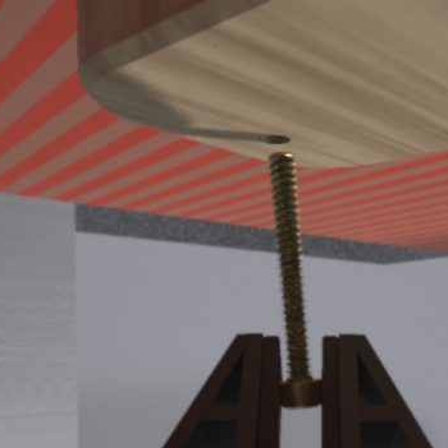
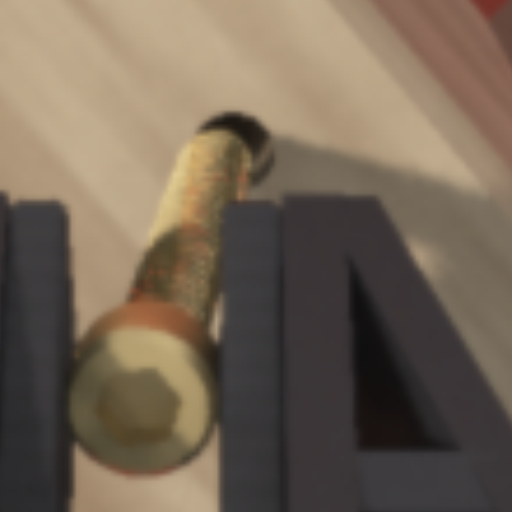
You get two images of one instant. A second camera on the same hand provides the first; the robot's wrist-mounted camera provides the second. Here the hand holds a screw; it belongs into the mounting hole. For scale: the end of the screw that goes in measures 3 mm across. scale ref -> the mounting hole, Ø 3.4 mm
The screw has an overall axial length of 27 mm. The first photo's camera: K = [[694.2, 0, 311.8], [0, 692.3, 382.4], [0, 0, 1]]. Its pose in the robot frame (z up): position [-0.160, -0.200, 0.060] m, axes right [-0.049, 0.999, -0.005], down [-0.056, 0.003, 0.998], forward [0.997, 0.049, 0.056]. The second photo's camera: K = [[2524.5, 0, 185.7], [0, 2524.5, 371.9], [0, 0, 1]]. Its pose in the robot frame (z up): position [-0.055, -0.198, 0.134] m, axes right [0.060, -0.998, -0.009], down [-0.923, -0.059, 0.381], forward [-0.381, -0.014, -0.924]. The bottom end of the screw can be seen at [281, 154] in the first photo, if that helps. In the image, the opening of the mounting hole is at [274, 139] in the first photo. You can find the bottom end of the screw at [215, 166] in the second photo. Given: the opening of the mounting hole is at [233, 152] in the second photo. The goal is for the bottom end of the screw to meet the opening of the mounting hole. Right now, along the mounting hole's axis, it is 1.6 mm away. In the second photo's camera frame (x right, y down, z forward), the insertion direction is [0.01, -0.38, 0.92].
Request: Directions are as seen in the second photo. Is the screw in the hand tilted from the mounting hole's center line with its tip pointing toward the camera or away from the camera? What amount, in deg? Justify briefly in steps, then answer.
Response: If it were straight, the screw would be seen about 18° from end-on
It's seen about 16° from end-on
Its back end leans 18 - 16 = 2° toward the camera, so its tip points away from the camera
Final answer: away, 2°
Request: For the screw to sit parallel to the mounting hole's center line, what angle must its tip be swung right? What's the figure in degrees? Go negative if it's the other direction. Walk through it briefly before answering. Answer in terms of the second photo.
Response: Tip at [215, 166]
20 mm back along its center line: [163, 331]
If it were straight, that would be at [216, 359]
The difference has a component of 53.0 px left
At about 31.63 px/mm, that's 53.0 / 31.63 = 1.7 mm
Its back end leans asin(1.7 / 20) = 5° that way, so its tip points right
Final answer: -5
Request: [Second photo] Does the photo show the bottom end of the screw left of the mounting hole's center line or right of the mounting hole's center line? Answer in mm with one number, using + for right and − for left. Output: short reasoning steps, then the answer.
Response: Tip at [215, 166], mounting hole at [233, 152]
Gap along the axis ≈ 1.6 mm
Pushed straight in, it lands at [215, 153]
Its miss has a component of 17.4 px left
Scale that way ≈ 25.28 px/mm
Offset = 17.4 / 25.28 = 0.7 mm
Final answer: -0.7
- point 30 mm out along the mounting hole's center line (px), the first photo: [274, 422]
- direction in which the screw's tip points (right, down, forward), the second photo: [0.09, -0.34, 0.94]
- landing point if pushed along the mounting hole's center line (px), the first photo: [281, 139]
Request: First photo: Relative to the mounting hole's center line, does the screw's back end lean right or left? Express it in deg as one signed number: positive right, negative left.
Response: 5
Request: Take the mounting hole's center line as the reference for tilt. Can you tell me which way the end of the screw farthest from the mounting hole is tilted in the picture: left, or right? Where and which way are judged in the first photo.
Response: Right
